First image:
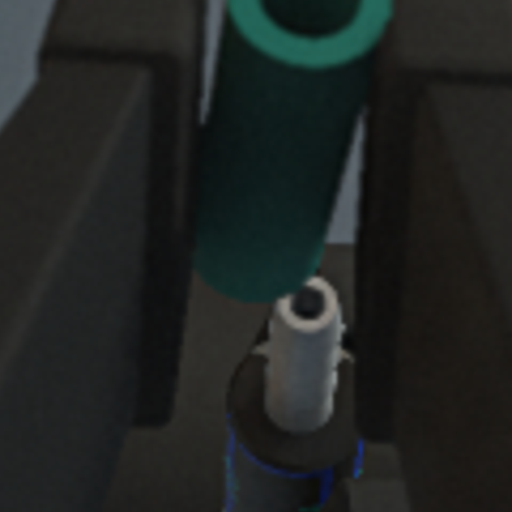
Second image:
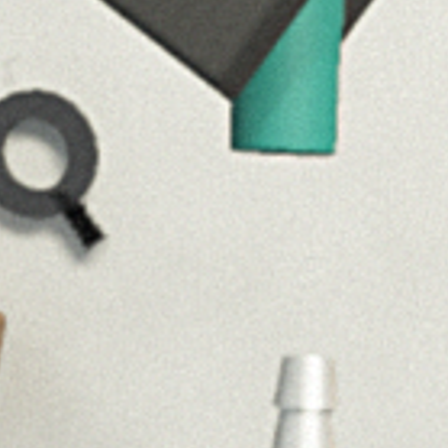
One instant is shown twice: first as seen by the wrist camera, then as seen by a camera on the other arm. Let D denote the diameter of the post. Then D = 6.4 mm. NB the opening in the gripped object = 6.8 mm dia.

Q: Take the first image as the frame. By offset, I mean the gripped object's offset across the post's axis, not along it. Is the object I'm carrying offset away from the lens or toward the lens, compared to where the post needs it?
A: It's offset toward the lens.
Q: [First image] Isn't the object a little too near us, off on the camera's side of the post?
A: Yes
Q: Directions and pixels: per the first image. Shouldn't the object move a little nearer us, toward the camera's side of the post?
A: No
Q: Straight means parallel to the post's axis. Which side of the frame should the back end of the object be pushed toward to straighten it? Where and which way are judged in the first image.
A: Left
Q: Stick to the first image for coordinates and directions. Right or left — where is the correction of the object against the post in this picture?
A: Right
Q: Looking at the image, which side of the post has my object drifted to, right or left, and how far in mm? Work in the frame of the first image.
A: Left, 4.6 mm
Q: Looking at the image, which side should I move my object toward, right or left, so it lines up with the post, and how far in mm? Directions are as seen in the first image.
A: Right, 4.6 mm
